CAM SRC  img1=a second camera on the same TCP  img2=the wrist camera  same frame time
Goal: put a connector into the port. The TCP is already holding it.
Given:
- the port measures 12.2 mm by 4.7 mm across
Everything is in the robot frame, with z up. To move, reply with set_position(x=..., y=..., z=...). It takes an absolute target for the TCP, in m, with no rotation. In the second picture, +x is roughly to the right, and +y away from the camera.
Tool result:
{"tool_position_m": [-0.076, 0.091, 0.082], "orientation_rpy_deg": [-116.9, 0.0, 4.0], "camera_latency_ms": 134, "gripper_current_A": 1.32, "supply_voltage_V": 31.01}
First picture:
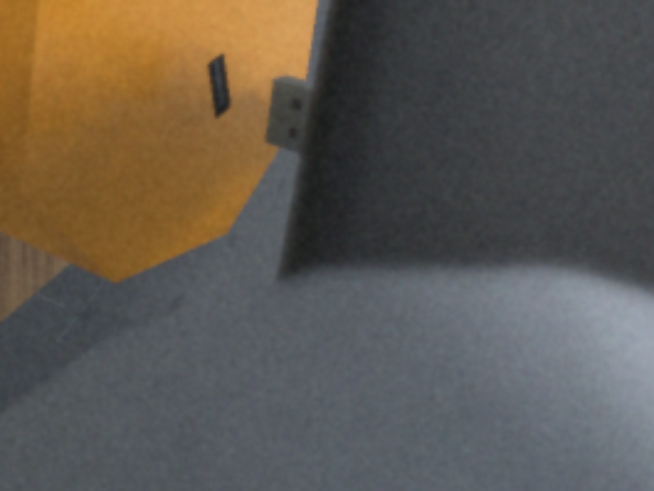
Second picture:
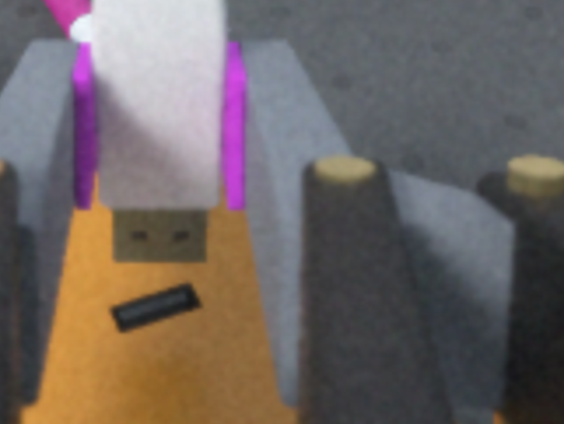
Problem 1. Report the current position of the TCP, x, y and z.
[-0.076, 0.091, 0.082]

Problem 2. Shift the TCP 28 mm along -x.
set_position(x=-0.104, y=0.091, z=0.082)

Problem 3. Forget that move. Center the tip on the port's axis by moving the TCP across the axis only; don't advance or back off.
set_position(x=-0.077, y=0.092, z=0.082)
